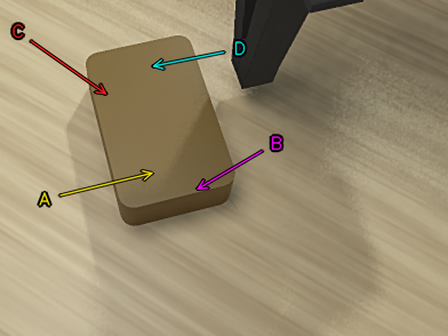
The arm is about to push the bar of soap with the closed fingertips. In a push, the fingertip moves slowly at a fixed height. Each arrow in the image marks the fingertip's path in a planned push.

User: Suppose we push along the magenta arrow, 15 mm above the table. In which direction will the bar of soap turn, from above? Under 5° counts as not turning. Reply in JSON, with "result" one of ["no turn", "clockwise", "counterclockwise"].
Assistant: {"result": "clockwise"}
